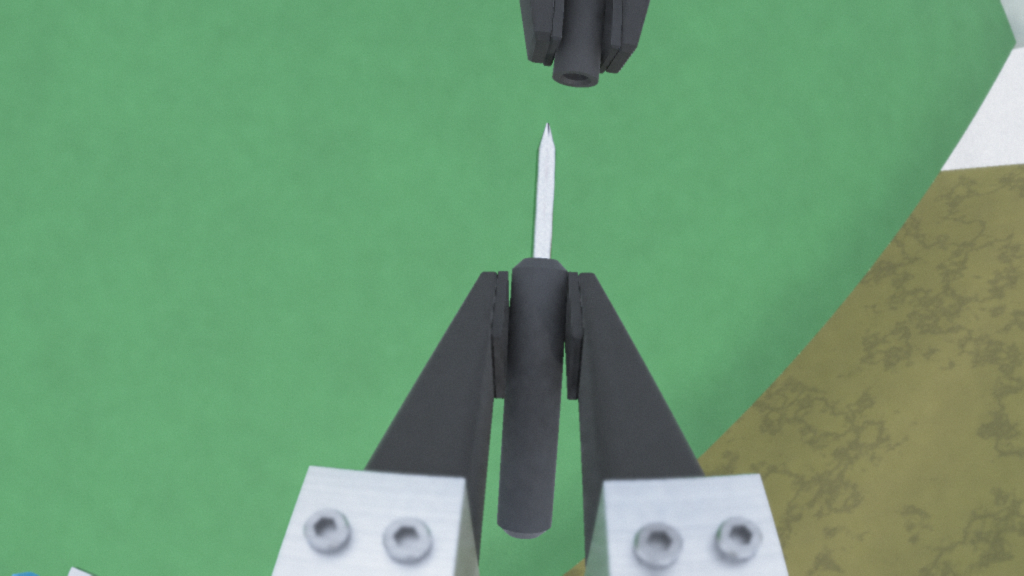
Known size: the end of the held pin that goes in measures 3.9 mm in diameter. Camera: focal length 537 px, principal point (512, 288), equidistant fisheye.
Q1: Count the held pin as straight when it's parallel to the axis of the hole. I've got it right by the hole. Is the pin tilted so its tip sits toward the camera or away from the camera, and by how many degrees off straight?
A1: Tip away from the camera, 6°

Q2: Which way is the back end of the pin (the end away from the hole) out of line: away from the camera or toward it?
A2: Toward it

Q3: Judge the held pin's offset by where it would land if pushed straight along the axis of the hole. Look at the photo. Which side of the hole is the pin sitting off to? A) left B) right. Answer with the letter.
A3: A

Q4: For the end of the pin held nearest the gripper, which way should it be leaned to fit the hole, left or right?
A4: left

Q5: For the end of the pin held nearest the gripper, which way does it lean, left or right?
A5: right

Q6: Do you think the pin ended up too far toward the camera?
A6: No

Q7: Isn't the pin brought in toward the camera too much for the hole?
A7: No
